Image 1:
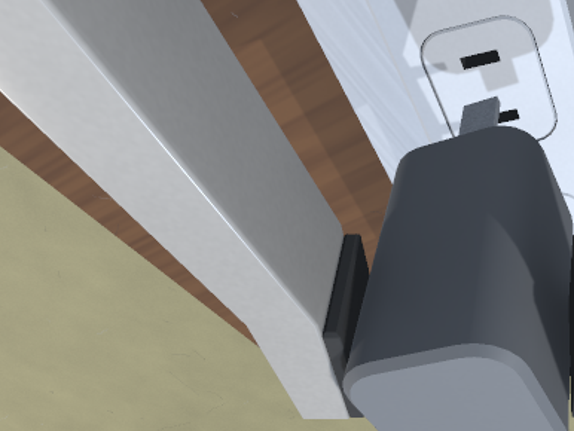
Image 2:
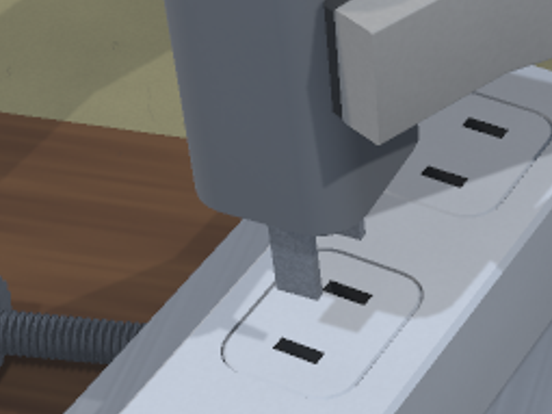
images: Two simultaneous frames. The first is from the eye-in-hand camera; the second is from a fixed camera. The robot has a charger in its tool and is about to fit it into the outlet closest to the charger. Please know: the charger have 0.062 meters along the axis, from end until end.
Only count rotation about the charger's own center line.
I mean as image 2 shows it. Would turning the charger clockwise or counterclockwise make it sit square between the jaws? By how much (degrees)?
Clockwise, 20 degrees
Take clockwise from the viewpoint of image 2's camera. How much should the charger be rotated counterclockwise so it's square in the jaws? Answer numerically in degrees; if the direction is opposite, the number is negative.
-20
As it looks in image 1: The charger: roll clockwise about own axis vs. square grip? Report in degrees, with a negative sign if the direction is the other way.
-20
